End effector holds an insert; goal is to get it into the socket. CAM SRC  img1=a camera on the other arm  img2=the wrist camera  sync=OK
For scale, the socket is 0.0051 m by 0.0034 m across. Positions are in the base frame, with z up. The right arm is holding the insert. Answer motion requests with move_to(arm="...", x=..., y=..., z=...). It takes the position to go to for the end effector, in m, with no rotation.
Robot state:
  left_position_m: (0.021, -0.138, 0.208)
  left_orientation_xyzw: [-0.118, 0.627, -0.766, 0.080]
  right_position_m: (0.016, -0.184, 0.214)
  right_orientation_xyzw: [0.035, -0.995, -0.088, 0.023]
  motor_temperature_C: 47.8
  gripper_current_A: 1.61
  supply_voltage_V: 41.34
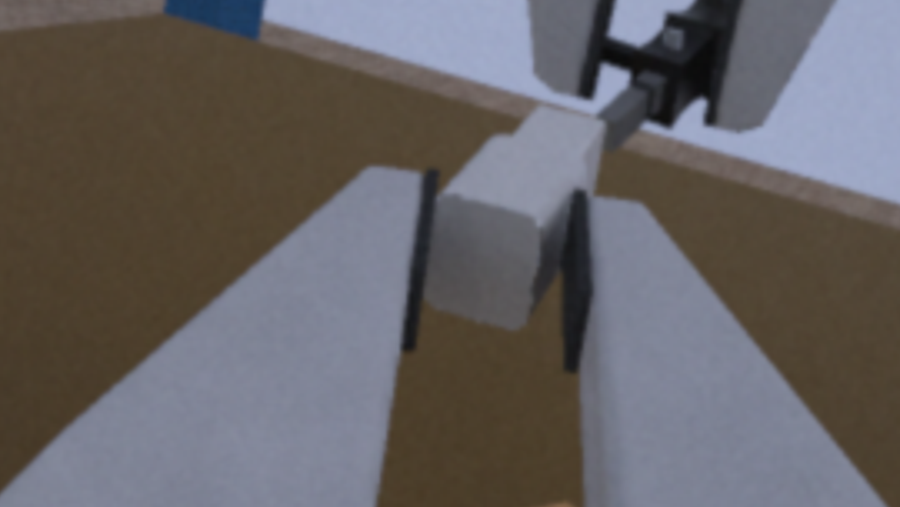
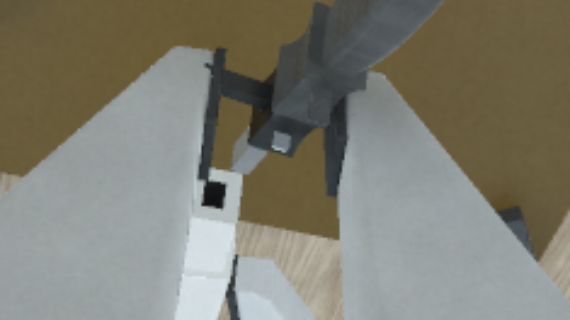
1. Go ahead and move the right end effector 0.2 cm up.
move_to(arm="right", x=0.016, y=-0.184, z=0.216)
